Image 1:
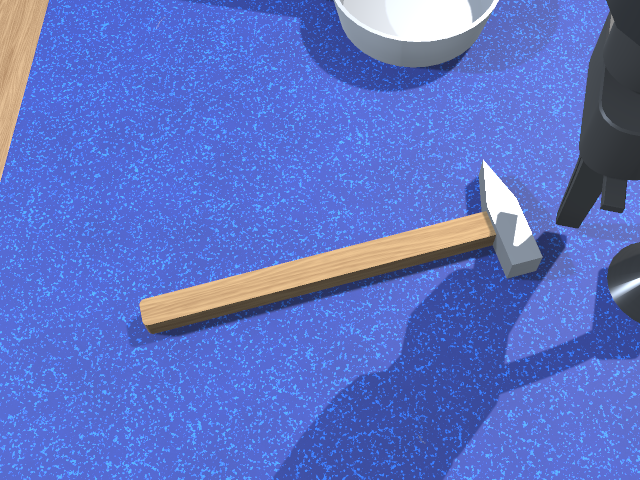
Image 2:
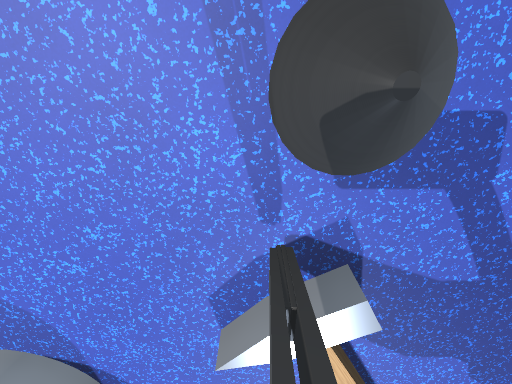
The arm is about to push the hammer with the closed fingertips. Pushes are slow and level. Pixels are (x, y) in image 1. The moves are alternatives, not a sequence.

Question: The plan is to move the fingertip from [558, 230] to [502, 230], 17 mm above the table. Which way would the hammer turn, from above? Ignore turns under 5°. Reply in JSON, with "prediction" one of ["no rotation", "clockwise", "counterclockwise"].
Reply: {"prediction": "no rotation"}

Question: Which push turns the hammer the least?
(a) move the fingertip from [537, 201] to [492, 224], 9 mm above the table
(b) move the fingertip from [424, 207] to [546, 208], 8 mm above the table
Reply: (a)

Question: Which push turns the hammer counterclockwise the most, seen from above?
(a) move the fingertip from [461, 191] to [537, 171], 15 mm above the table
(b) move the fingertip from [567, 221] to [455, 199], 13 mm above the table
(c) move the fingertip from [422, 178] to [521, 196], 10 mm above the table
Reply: (b)
